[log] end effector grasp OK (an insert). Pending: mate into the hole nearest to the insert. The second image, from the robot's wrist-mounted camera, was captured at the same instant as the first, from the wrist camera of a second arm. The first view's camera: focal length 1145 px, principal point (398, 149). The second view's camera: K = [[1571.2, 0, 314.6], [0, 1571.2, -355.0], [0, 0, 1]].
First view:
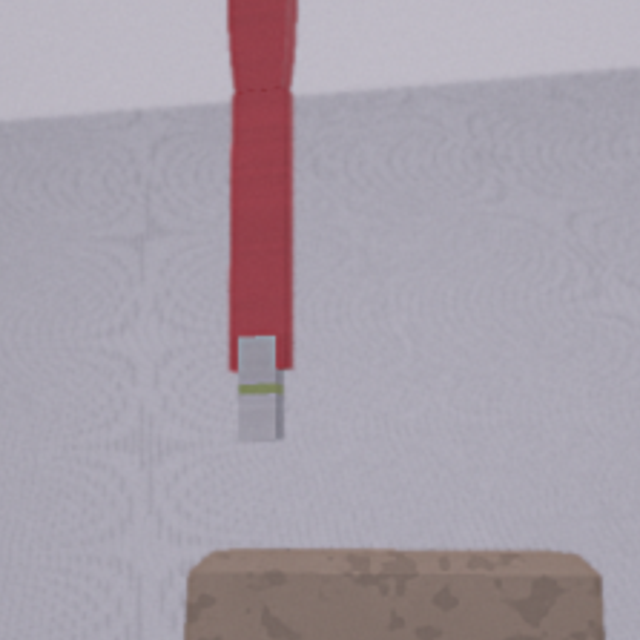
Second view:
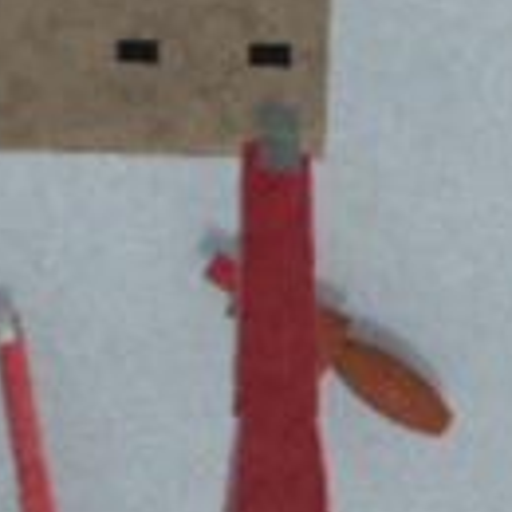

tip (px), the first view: (260, 441)
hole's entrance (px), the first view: (267, 549)
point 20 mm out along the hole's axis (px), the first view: (277, 323)
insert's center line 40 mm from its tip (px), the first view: (262, 26)
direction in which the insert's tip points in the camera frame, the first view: [0.03, 0.96, -0.28]
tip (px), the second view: (275, 110)
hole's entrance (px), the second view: (269, 55)
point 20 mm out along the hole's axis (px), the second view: (259, 209)
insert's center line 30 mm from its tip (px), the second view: (275, 379)
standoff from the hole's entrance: 9.2 mm
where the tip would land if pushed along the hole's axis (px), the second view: (279, 45)
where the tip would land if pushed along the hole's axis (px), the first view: (256, 550)
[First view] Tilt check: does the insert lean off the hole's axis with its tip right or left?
right
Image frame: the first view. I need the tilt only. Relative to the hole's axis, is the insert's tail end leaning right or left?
left
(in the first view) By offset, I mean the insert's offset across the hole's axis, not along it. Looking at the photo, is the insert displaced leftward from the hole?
Yes
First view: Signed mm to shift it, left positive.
-1.0 mm
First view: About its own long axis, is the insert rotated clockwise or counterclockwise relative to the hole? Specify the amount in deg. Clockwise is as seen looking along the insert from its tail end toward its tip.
Can't tell exactly from this view: somewhere between 35° clockwise and 5° clockwise. A closer look or another angle would help.
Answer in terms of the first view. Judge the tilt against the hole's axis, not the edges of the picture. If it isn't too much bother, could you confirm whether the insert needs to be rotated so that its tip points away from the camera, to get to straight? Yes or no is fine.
No
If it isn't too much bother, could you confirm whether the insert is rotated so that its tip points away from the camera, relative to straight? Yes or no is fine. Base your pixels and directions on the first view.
Yes
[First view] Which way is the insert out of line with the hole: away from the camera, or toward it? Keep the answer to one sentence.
It is out of line toward the camera.
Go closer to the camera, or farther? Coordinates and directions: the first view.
Farther.
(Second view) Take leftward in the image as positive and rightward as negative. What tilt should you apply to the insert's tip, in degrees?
-2°
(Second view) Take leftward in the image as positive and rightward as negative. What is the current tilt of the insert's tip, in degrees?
2°
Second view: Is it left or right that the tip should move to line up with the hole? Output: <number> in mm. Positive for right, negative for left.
-0.9
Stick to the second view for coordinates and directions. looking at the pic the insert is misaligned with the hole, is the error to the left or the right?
to the right
